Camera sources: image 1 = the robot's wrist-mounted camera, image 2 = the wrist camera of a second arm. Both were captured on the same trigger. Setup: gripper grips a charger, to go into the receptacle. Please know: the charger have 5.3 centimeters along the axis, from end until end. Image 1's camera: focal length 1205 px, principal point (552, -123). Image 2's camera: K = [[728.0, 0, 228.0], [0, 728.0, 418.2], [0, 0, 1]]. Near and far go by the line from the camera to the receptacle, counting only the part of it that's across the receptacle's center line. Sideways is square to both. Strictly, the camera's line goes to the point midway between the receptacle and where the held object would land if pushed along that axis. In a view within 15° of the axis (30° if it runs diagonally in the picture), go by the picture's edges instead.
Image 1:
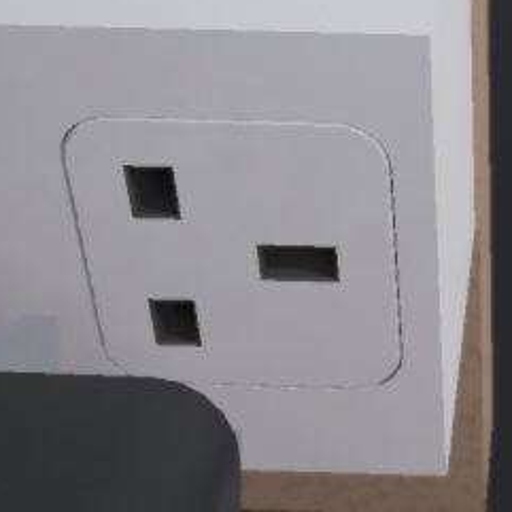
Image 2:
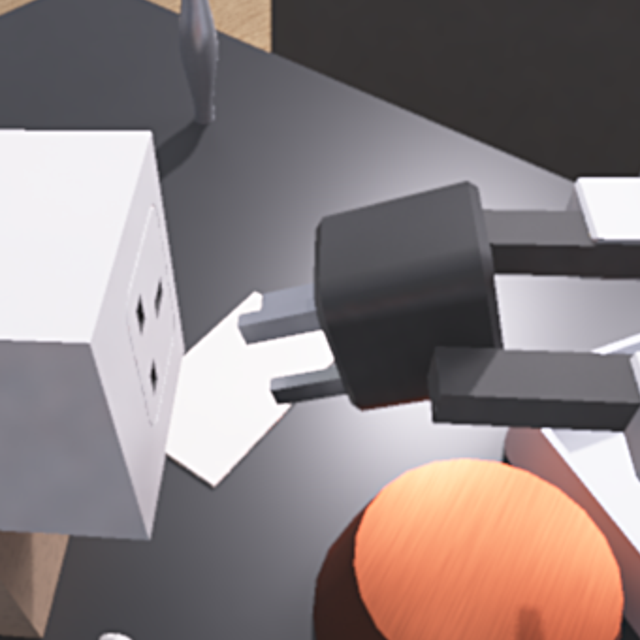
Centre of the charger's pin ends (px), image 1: (134, 439)
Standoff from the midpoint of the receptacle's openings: 26.7 mm

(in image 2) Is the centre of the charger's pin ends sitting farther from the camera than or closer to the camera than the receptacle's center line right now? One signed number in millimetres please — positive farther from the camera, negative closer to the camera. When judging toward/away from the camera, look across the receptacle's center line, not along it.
-3.5
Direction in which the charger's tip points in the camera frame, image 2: [-0.93, 0.15, 0.34]

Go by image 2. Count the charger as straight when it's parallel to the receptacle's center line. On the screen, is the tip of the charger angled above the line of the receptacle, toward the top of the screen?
No

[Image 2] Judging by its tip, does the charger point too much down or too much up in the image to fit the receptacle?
down
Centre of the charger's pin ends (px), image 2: (260, 333)
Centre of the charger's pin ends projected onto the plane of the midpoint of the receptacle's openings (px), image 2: (150, 329)
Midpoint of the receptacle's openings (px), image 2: (154, 319)
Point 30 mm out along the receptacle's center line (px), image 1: (165, 473)
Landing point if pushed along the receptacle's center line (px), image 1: (205, 256)
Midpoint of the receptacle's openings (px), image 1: (239, 262)
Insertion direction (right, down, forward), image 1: [0.02, -0.45, 0.89]

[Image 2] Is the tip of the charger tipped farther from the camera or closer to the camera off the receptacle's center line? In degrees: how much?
13 degrees farther

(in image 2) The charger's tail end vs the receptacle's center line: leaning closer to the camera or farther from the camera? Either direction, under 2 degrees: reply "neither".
Closer
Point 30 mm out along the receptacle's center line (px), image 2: (274, 323)
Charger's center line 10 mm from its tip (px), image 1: (98, 501)
